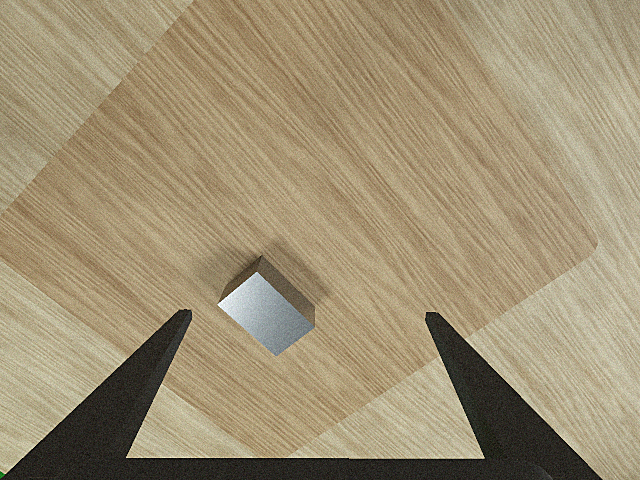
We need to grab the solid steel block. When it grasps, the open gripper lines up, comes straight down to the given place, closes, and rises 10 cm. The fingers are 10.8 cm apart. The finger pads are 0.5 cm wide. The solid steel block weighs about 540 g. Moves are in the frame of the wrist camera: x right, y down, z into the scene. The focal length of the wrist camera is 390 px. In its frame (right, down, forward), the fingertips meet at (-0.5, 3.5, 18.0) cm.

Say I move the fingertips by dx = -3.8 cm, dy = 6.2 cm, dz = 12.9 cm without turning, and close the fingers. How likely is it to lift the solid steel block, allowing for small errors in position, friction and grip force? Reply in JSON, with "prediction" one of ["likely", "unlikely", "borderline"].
{"prediction": "unlikely"}

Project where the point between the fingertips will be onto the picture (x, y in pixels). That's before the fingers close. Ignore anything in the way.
(265, 361)
